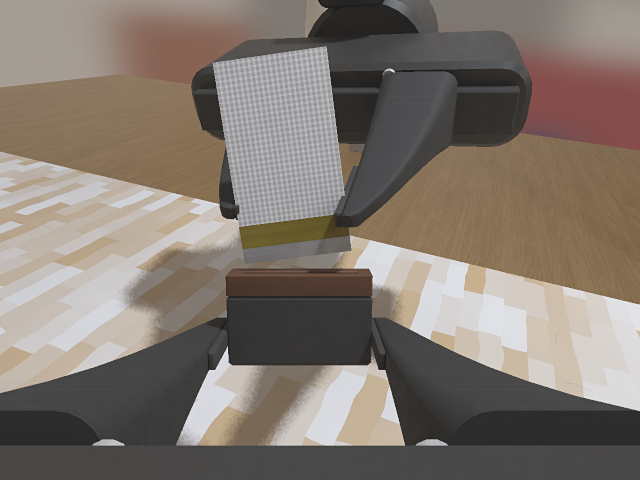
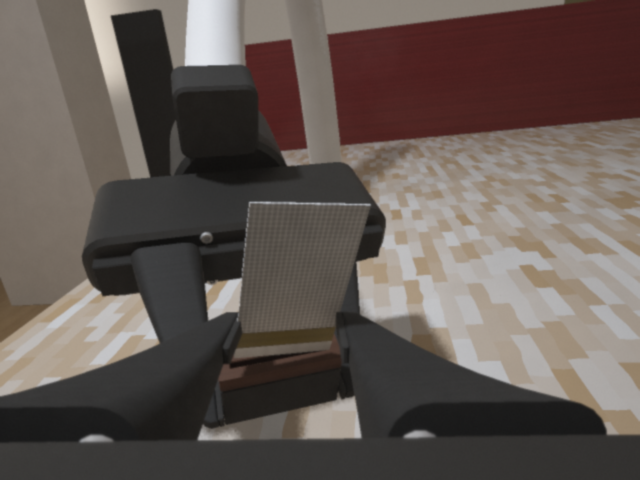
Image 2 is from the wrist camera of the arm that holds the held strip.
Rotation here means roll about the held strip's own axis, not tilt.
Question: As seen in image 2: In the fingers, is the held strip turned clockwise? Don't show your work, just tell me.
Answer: no
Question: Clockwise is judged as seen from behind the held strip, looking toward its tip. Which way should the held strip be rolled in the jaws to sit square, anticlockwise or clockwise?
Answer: clockwise
